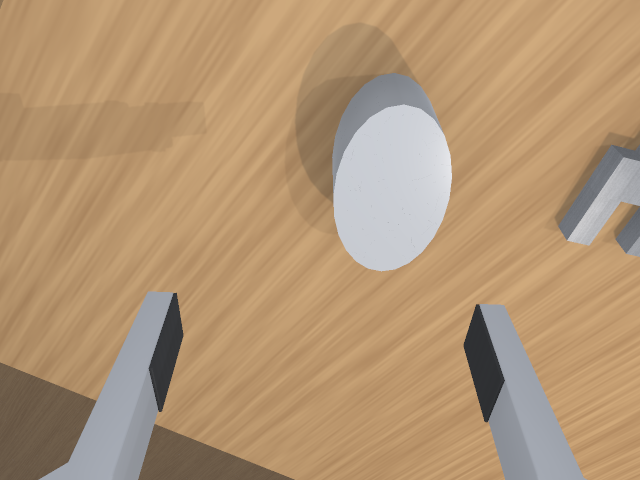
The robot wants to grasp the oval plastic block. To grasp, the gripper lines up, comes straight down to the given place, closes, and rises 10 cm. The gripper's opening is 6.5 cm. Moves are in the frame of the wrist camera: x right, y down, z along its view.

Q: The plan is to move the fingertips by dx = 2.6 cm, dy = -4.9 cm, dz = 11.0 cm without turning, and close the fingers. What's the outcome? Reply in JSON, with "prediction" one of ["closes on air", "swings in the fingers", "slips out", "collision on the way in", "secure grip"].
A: {"prediction": "secure grip"}

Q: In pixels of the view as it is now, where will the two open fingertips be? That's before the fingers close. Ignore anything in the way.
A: (308, 164) and (457, 170)
